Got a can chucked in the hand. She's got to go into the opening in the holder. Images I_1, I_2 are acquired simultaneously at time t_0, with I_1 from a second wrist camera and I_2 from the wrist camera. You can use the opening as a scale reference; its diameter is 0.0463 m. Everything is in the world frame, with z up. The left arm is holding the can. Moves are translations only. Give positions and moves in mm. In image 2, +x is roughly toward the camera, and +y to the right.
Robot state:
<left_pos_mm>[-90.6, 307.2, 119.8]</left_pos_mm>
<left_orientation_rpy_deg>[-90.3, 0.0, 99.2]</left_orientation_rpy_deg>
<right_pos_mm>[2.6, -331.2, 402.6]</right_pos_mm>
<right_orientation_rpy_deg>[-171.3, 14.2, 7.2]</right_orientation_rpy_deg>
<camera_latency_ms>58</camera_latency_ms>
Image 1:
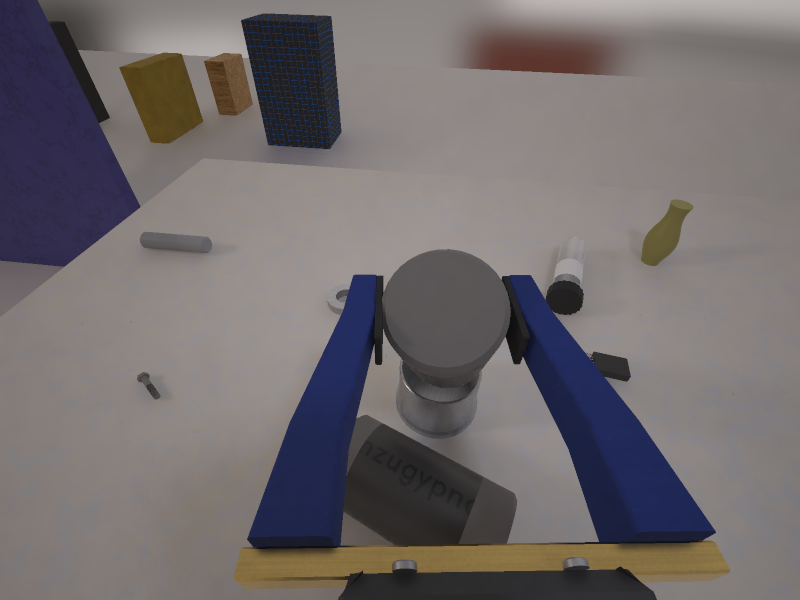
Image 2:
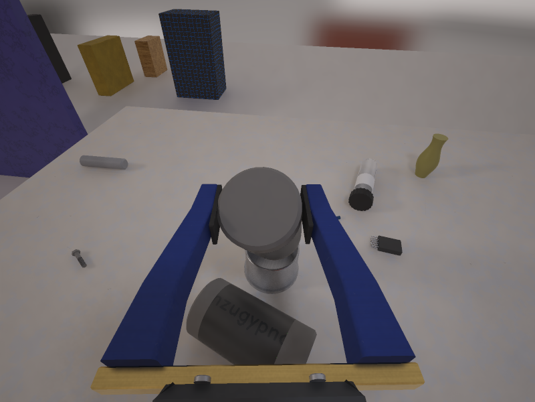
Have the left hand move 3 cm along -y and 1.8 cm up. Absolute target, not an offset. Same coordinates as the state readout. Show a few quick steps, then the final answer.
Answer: Now at [-90.6, 307.2, 119.8]
Move by [0.0, -30.0, 18.0]
x: -90.6 + 0.0 = -90.6
y: 307.2 - 30.0 = 277.2
z: 119.8 + 18.0 = 137.8
So: [-90.6, 277.2, 137.8]

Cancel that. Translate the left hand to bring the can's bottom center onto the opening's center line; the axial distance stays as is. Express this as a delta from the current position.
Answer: [-1.5, -1.3, 0.0]
